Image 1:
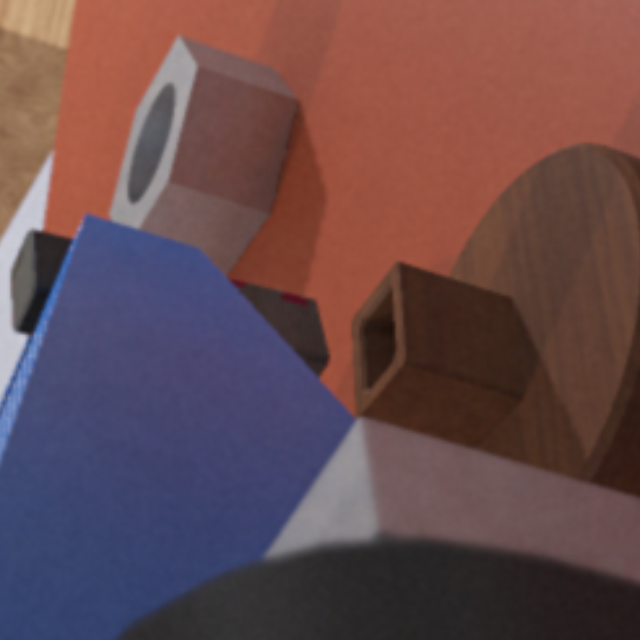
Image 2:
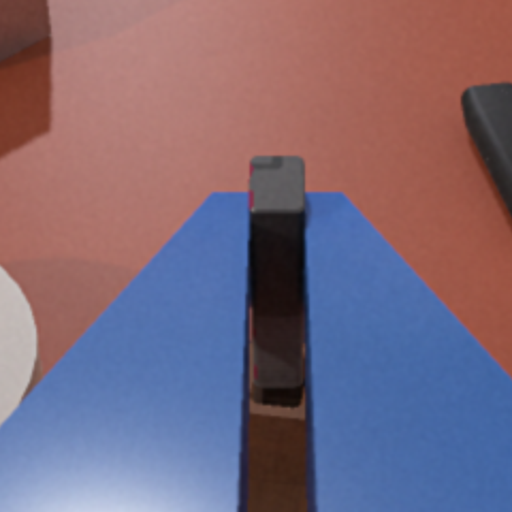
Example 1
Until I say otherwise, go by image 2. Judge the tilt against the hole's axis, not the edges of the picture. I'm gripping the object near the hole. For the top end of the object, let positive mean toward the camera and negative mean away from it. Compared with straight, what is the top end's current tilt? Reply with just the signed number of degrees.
4.6

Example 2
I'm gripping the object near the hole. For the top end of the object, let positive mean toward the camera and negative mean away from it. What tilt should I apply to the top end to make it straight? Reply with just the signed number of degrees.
-4.6

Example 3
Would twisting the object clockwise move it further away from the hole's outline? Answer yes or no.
No

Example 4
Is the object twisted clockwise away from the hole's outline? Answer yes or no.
No

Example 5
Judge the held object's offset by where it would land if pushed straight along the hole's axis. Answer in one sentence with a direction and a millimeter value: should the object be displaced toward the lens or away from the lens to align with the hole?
It should be displaced 4 mm away from the lens.

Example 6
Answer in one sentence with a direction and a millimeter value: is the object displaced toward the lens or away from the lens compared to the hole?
It is displaced 4 mm toward the lens.
